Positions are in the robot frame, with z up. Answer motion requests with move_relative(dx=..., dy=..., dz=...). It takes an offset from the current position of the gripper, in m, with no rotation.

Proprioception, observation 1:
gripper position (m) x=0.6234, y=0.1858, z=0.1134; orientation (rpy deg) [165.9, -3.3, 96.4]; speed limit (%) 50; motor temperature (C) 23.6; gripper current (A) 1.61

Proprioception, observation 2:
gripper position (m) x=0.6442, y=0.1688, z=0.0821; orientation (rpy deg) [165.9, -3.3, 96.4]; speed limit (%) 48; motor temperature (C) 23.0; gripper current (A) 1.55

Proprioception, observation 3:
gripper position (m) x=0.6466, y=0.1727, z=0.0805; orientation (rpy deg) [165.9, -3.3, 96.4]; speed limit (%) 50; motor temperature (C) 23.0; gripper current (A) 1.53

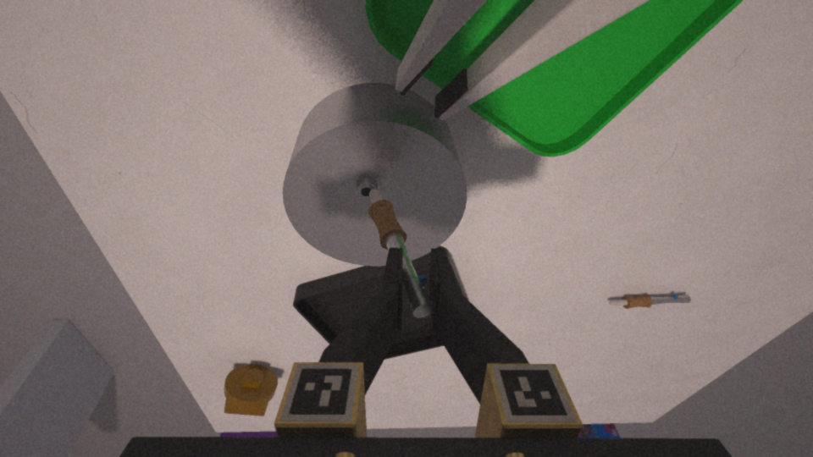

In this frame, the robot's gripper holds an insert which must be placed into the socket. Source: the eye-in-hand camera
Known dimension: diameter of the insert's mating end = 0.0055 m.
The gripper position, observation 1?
x=0.6234, y=0.1858, z=0.1134
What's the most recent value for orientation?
[165.9, -3.3, 96.4]
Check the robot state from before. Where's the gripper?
x=0.6466, y=0.1727, z=0.0805
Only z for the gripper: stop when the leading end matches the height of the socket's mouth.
move_relative(dx=0.0000, dy=0.0000, dz=-0.0005)
